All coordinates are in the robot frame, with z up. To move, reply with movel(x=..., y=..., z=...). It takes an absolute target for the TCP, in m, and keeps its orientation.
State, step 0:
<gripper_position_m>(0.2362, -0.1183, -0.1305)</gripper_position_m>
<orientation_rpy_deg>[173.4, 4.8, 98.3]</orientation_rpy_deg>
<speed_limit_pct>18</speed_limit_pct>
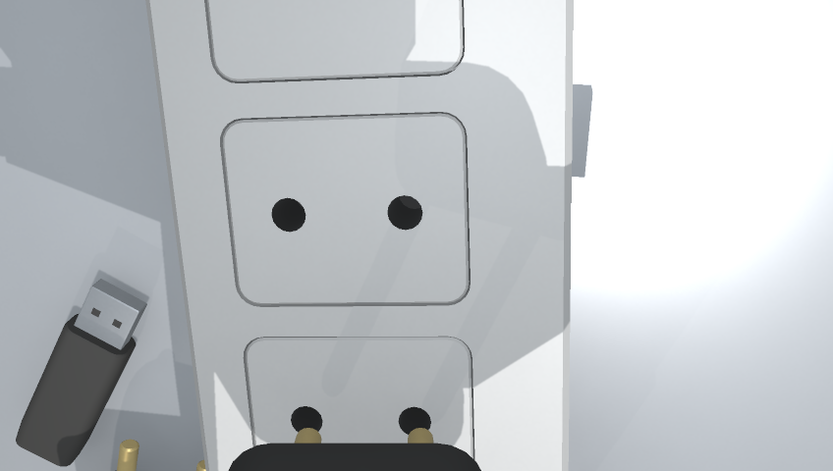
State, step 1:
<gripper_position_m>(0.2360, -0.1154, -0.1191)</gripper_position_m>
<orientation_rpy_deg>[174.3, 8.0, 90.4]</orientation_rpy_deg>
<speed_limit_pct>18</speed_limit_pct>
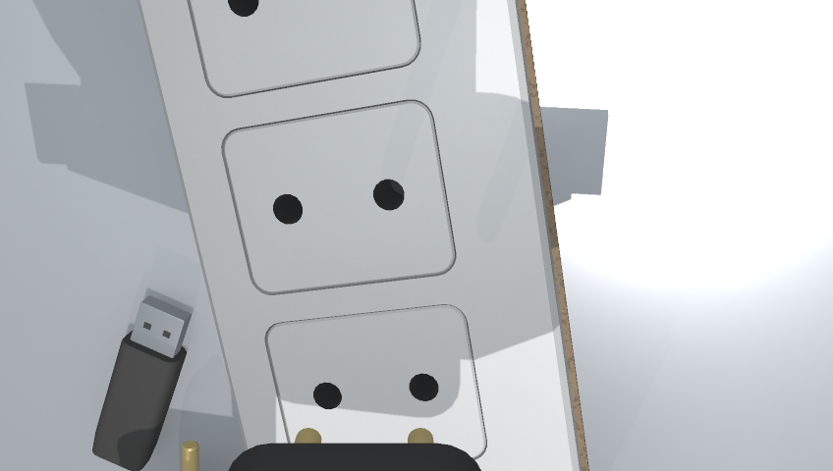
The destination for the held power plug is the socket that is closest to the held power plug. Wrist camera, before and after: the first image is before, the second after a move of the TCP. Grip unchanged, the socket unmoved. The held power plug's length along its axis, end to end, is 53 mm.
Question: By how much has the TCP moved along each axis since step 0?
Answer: (-0.0002, 0.0029, 0.0114)
